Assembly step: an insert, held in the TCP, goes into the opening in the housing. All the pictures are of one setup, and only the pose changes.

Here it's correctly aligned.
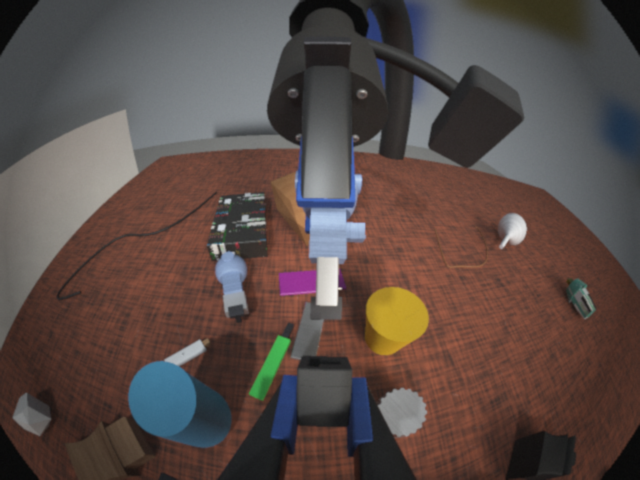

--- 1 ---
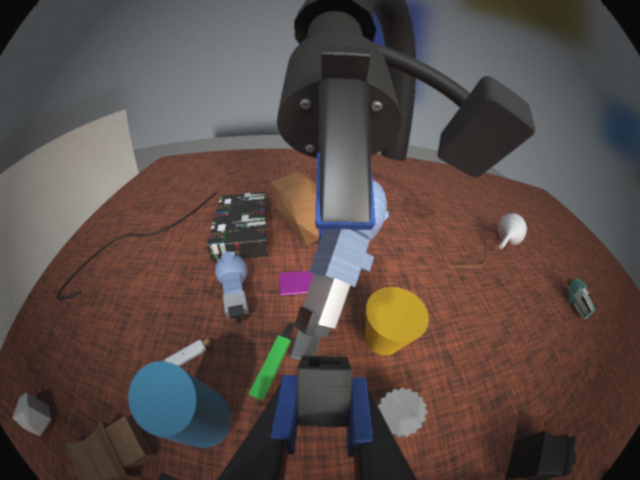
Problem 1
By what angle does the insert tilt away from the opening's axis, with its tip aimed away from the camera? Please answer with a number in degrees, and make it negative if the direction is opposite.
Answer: 1
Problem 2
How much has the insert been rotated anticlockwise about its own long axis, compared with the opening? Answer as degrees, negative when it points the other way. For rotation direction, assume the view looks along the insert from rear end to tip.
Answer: 29
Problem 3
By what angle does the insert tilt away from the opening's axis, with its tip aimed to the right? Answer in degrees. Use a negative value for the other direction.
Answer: -18
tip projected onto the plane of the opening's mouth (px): [311, 361]

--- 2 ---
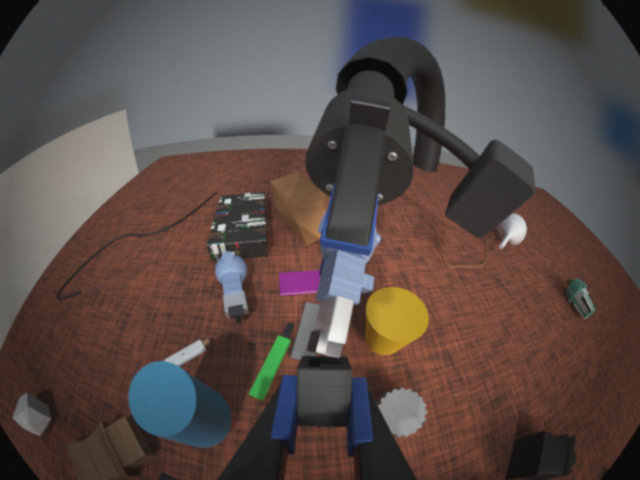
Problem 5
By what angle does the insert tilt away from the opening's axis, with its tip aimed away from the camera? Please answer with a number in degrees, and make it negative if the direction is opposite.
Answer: -14
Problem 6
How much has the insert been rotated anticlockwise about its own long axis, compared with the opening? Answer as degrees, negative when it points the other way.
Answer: 21
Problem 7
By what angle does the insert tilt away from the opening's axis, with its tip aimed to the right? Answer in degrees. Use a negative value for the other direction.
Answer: -11
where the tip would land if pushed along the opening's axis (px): [324, 361]

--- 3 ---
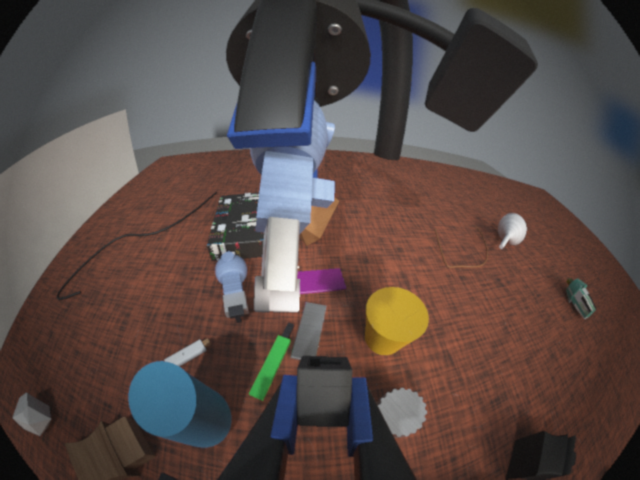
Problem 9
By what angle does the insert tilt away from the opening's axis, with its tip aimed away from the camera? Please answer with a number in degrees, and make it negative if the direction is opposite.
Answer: 2
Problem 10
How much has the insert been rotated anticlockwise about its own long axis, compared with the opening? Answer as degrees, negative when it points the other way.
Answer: 18
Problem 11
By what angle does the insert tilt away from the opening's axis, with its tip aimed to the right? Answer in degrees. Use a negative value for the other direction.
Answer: 0
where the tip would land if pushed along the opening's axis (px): [274, 387]
